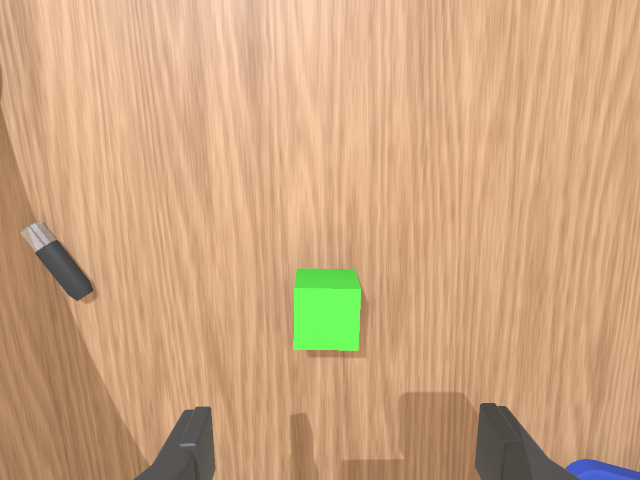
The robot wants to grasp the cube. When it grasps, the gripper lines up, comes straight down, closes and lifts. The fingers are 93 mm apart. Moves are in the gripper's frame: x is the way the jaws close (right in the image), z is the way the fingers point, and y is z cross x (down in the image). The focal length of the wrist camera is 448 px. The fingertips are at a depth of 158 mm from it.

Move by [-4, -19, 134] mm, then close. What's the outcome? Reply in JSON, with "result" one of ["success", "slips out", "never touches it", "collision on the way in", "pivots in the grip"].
{"result": "success"}
